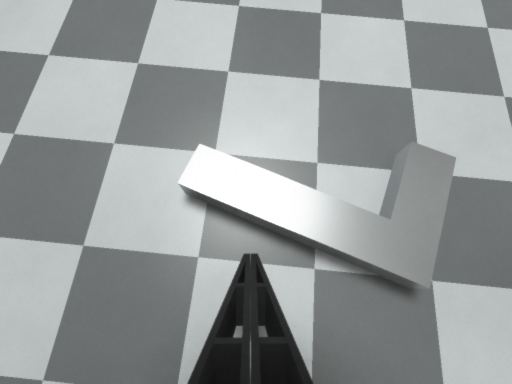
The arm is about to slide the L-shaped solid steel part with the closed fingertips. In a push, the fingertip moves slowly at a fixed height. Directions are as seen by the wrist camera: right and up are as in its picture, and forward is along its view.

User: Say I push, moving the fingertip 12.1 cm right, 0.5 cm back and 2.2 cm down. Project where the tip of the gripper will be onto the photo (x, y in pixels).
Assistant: (511, 317)

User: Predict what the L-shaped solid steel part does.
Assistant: It slides along with almost no turn.
